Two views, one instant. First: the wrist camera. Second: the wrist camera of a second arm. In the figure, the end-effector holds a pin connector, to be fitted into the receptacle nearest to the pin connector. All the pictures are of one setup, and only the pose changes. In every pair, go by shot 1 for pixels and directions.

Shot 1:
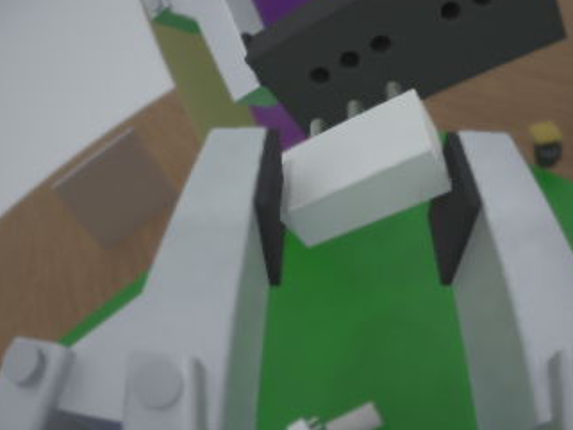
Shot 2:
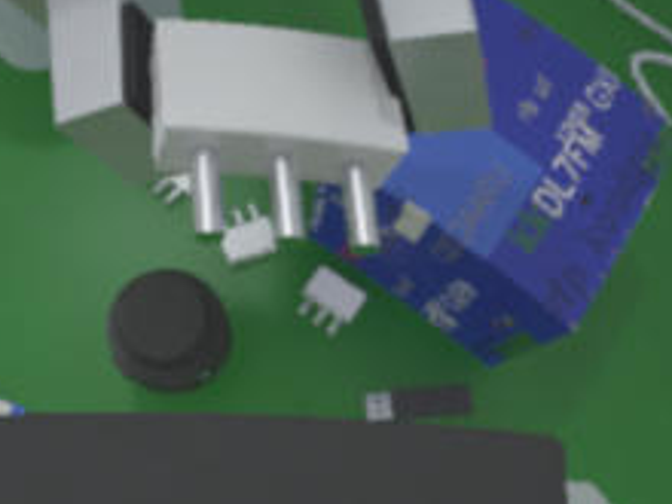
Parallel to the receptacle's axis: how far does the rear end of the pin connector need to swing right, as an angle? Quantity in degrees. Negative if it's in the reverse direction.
0
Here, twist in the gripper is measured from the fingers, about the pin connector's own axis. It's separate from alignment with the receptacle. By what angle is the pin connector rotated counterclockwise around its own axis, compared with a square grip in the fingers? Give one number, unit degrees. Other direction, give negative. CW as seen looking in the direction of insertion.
32
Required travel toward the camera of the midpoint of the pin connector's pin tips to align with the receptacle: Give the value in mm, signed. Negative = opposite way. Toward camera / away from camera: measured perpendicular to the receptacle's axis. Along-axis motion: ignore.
-0.5
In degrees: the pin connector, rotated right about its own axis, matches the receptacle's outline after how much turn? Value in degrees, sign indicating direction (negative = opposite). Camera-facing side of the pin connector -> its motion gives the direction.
0
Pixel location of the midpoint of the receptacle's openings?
[350, 61]

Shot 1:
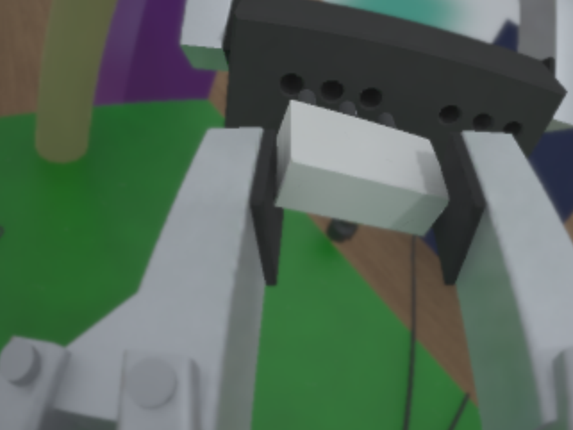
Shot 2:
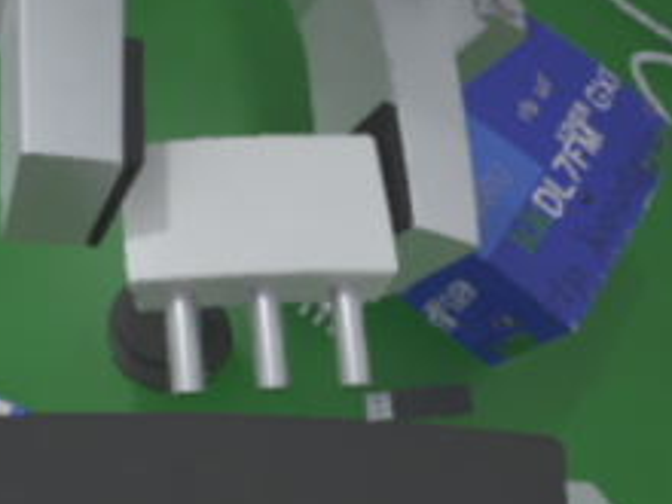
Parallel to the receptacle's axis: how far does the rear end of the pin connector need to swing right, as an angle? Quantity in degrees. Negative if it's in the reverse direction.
-3
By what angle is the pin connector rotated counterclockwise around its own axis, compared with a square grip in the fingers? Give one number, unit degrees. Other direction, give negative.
-21
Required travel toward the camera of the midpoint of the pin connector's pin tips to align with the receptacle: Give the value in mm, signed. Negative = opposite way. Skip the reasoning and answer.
0.9
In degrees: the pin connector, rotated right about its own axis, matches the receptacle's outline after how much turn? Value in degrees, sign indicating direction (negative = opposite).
-9
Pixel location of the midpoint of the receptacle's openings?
[331, 92]

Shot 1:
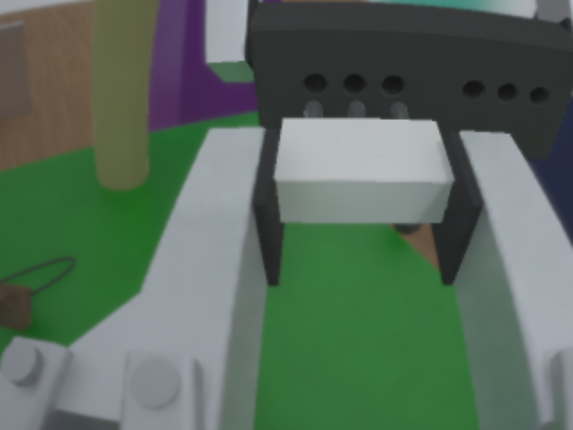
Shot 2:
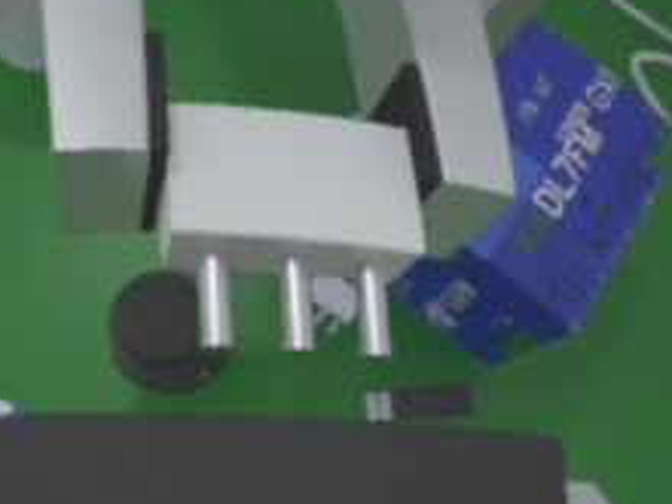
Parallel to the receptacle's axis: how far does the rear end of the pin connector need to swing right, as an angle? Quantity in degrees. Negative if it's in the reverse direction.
0
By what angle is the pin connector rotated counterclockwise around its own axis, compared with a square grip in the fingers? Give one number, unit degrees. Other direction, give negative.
0
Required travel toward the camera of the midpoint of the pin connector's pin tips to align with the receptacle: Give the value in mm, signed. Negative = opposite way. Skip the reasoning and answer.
0.0
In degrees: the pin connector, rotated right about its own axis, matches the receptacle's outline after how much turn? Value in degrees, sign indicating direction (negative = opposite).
0
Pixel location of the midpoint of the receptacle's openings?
[354, 85]

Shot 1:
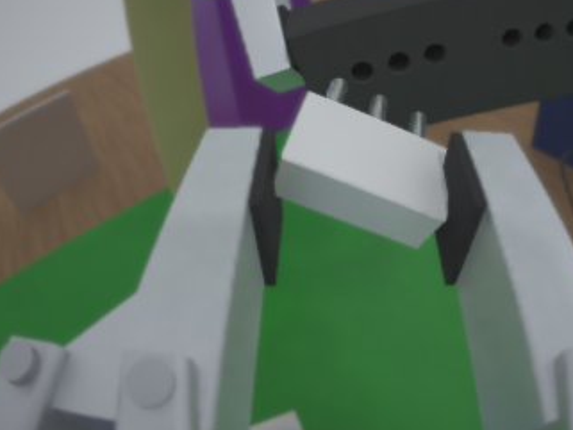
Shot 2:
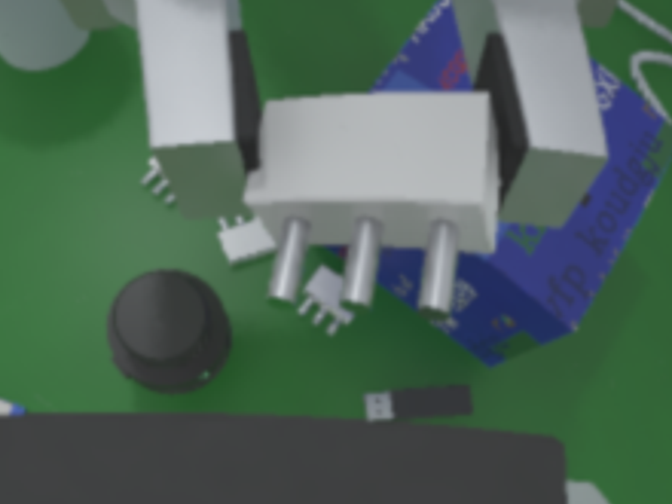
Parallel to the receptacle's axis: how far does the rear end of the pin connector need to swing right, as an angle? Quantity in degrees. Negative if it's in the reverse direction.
15
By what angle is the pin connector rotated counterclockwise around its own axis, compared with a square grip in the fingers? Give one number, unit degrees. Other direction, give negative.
-18
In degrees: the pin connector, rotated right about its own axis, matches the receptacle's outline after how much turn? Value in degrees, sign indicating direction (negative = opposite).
-36
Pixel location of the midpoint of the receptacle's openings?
[399, 63]

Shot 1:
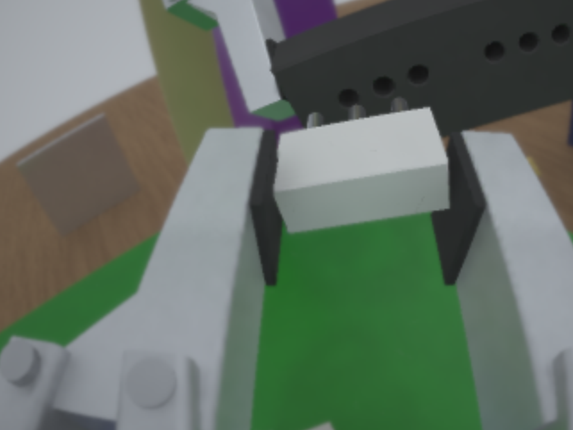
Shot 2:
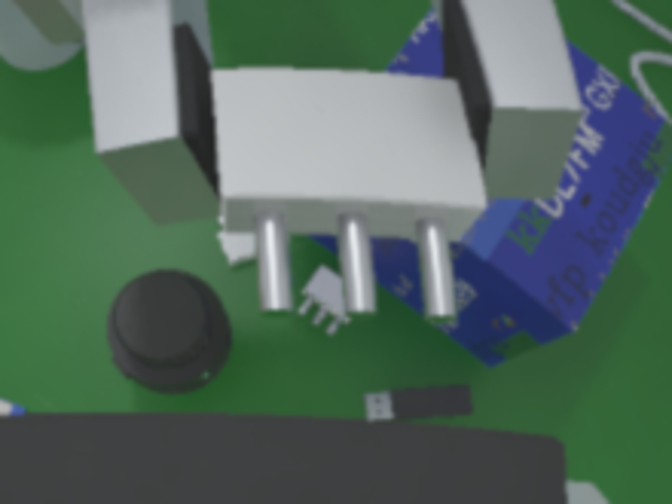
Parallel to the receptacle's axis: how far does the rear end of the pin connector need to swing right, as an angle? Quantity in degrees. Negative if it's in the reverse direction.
0
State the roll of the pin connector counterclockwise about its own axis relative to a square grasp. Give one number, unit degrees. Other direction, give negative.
14
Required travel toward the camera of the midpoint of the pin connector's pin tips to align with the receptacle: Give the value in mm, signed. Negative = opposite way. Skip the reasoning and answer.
-2.2
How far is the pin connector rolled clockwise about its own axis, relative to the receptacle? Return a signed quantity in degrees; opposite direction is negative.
10
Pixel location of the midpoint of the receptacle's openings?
[383, 87]
